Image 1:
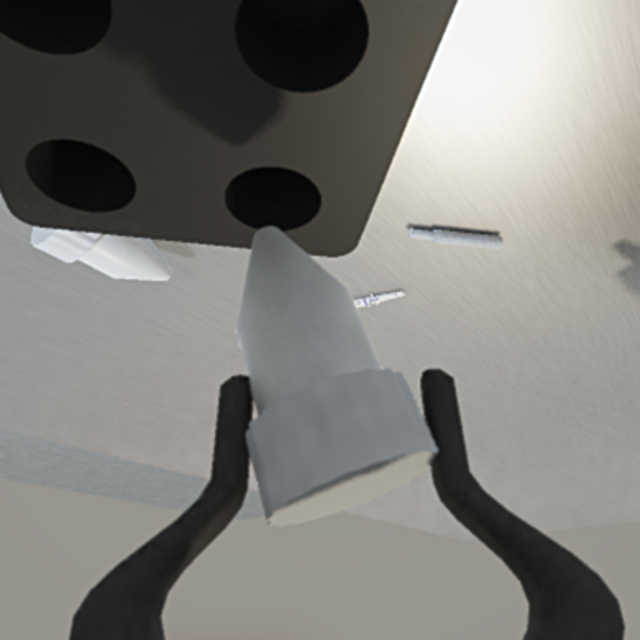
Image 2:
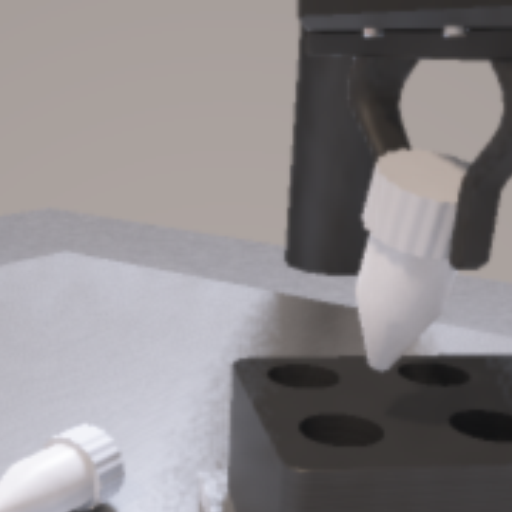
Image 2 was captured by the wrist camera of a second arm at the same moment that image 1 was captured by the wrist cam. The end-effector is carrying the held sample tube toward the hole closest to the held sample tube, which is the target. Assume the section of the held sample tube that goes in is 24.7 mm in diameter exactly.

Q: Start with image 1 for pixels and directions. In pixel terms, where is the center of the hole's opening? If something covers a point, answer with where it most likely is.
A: (273, 201)
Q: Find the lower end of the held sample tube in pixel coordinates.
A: (266, 235)
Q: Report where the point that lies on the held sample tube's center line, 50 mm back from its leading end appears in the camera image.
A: (341, 448)
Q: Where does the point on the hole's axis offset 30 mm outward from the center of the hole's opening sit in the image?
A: (268, 297)
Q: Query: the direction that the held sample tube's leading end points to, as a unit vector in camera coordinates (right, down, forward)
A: [-0.33, -0.78, 0.54]
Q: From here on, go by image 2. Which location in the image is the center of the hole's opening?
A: (341, 429)
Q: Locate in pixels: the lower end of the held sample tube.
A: (378, 364)
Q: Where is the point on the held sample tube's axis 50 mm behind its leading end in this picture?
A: (429, 203)
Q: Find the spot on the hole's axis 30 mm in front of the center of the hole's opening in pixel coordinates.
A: (351, 332)
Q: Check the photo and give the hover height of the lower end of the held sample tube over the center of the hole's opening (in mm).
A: 19.7 mm
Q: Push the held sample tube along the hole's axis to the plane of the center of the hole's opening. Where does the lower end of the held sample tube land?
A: (371, 426)
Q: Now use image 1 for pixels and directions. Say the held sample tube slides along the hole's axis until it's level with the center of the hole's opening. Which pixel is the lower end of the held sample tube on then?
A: (270, 173)
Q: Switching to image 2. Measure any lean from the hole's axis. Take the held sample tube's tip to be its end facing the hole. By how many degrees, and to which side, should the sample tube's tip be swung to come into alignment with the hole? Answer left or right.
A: 8.5 degrees, right
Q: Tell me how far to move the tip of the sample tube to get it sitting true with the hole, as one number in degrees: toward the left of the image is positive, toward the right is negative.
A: -8.5°
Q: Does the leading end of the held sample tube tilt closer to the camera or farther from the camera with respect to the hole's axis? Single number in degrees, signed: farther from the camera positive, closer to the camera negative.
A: 15.6
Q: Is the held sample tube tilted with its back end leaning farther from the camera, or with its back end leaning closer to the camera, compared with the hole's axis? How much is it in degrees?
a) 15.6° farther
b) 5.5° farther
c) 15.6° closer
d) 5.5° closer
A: c
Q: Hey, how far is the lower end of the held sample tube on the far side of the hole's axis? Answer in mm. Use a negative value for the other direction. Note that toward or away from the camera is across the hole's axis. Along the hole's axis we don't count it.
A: 5.1
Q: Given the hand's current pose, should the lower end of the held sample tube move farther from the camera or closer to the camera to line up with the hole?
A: closer
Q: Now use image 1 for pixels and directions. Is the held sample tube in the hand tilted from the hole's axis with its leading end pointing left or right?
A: left
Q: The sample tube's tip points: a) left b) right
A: a
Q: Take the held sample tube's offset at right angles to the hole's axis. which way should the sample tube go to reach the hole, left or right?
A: right
